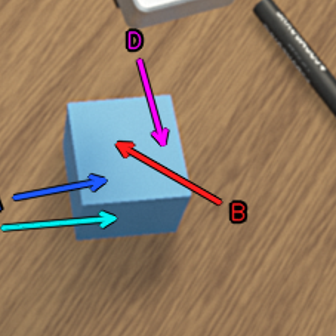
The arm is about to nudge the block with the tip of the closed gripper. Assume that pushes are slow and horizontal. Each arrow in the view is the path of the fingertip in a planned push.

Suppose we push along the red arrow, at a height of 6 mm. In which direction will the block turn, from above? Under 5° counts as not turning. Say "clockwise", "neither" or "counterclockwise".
counterclockwise
